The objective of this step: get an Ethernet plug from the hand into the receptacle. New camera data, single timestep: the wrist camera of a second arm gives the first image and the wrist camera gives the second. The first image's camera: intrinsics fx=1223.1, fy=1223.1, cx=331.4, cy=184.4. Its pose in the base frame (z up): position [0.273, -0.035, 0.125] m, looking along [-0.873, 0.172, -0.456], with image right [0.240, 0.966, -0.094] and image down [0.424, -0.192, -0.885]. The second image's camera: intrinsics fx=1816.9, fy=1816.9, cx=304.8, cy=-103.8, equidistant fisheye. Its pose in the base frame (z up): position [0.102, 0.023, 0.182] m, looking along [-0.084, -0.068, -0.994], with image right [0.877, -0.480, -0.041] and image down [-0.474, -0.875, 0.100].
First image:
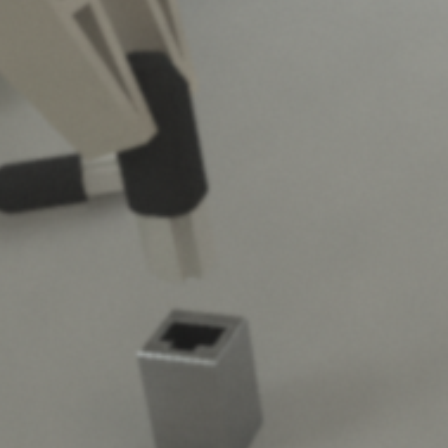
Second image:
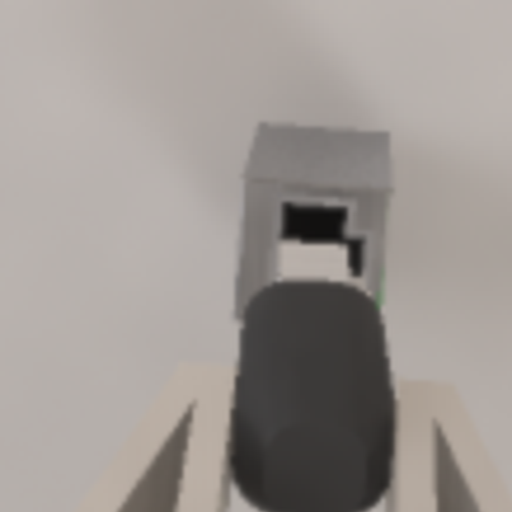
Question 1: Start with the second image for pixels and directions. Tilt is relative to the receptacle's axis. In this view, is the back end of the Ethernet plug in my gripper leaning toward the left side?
No
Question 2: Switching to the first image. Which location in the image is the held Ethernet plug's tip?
[183, 266]
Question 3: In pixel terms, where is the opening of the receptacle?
[192, 334]
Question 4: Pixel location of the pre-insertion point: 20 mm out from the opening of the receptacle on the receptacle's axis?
[177, 247]
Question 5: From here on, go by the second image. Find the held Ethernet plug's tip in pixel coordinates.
[309, 297]
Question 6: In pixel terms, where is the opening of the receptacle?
[311, 257]
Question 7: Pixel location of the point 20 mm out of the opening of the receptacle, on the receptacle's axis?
[303, 316]
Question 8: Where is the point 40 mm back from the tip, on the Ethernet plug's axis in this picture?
[314, 456]
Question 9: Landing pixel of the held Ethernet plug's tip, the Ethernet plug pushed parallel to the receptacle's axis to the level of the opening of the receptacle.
[314, 252]
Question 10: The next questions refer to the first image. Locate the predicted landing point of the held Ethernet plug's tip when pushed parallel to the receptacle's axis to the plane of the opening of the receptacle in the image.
[195, 335]
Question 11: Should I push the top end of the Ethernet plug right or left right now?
Right
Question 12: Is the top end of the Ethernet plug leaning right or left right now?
Left
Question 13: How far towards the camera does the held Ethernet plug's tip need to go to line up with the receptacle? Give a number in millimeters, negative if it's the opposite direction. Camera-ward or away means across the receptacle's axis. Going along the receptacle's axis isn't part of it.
-1
